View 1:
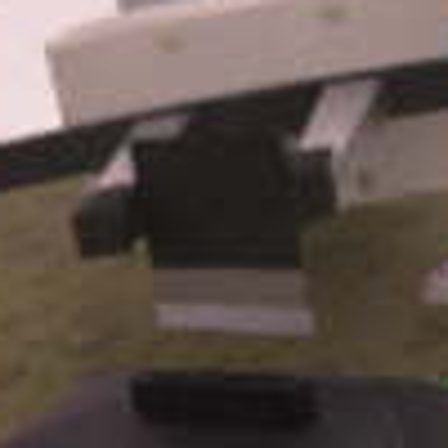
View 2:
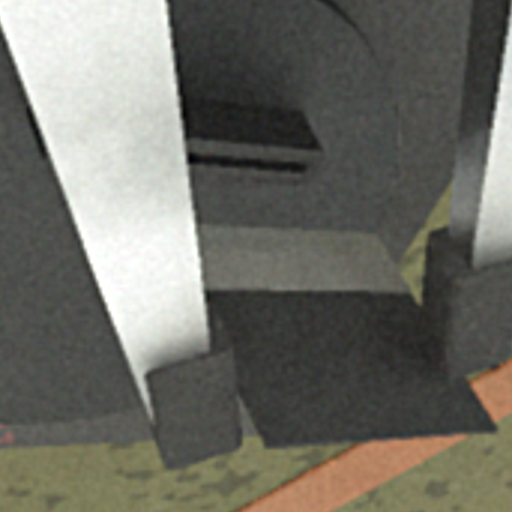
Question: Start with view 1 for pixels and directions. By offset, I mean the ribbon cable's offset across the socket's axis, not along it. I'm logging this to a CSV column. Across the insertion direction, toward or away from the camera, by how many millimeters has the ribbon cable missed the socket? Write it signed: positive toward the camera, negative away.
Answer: 6.1

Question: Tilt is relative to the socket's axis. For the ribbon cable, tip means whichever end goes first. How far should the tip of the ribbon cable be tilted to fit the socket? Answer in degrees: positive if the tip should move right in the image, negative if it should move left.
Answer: +3.4°

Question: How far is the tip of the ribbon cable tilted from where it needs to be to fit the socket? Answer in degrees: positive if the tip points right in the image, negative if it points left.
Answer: -3.4°

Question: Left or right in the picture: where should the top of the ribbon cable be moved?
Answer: Left

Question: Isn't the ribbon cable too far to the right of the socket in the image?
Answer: Yes

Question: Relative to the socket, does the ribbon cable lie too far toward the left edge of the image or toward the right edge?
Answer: It lies too far toward the right edge.
